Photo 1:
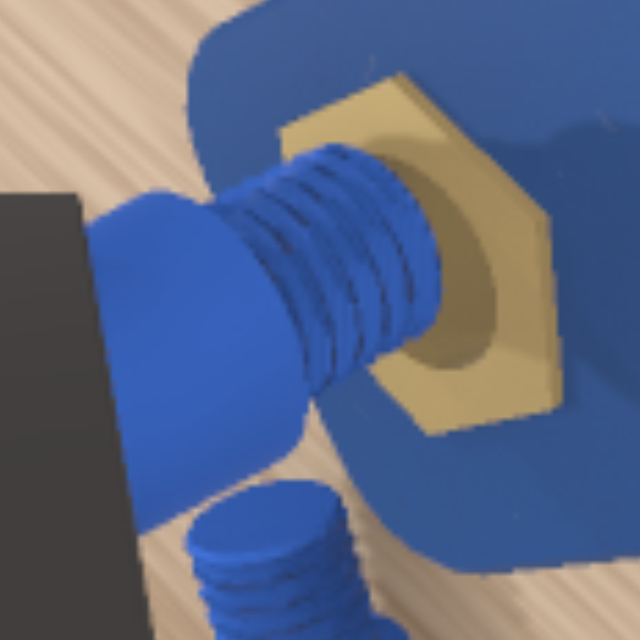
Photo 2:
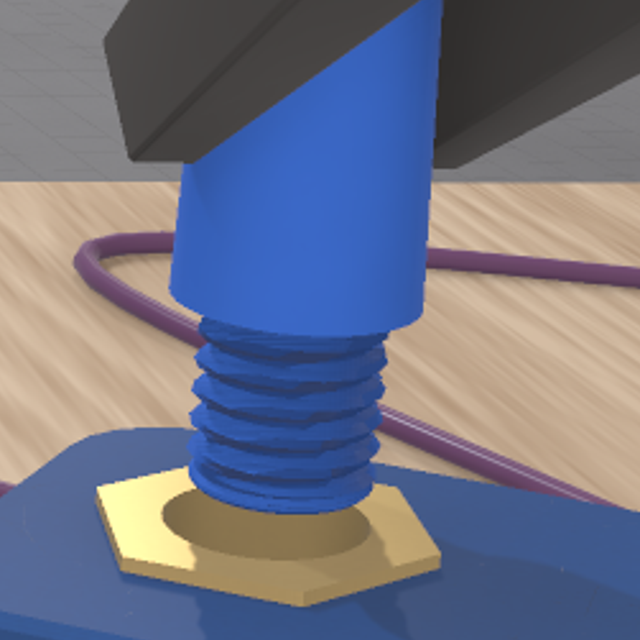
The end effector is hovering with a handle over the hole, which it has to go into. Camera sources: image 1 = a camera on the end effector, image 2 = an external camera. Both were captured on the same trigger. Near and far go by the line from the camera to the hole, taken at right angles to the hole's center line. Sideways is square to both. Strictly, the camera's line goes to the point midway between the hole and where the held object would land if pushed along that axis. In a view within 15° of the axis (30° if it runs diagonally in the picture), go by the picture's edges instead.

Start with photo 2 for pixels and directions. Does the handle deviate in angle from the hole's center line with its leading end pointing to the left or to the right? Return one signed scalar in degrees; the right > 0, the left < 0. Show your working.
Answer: Leading end at (280, 482)
30 mm back along its center line: (311, 129)
If it were straight, that would be at (311, 129)
The difference has a component of 0.0 px to the left
At about 12.62 px/mm, that's 0.0 / 12.62 = 0.0 mm
Its back end leans asin(0.0 / 30) = 0° that way
Final answer: 0

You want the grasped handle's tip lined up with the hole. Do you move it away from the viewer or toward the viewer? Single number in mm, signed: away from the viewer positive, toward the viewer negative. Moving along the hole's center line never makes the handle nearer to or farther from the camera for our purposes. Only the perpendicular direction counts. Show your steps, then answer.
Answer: Photo 2: leading end at (280, 482), hole at (266, 520)
Photo 1: leading end at (369, 238), hole at (409, 262)
Let g be the gap along the axis, d the offset away from photo 2's camera, and s the offset to the right in photo 2
s ≈ 0.9 mm
In photo 2 it looks 3.2 mm out along the axis: 0.93 g + 0.36 d = 3.2
In photo 1 it looks -2.9 mm across the axis (down is positive): -0.98 d - 0.18 s = -2.9
Solving: g = 2.4 mm, d = 2.8 mm
Final answer: -2.8
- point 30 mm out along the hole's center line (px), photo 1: (93, 440)
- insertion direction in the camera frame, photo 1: [0.79, -0.33, 0.53]
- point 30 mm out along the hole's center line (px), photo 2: (297, 164)
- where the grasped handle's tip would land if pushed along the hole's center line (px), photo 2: (278, 508)
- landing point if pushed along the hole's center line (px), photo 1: (391, 226)

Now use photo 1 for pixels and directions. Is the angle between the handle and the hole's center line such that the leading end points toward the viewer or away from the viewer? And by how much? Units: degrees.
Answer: 0 deg

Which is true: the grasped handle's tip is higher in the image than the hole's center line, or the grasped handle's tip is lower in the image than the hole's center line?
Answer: higher

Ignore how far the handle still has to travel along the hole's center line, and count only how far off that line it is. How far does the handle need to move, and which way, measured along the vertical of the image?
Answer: 2.9 mm toward the bottom
